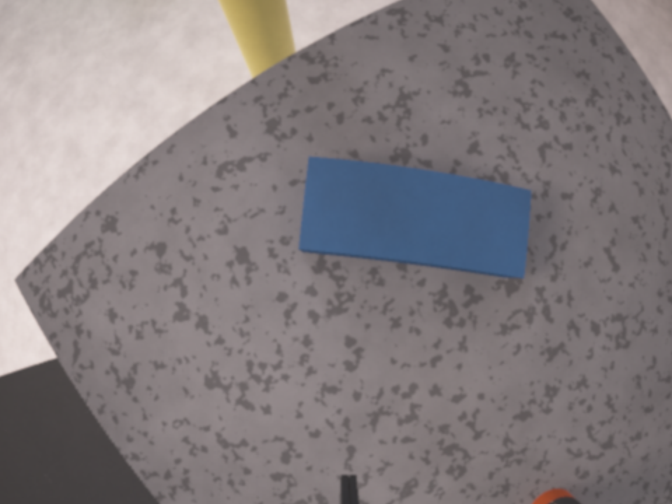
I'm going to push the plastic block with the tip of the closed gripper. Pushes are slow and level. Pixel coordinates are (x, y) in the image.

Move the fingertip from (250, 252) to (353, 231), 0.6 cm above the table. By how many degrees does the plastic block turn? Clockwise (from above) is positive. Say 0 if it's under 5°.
0
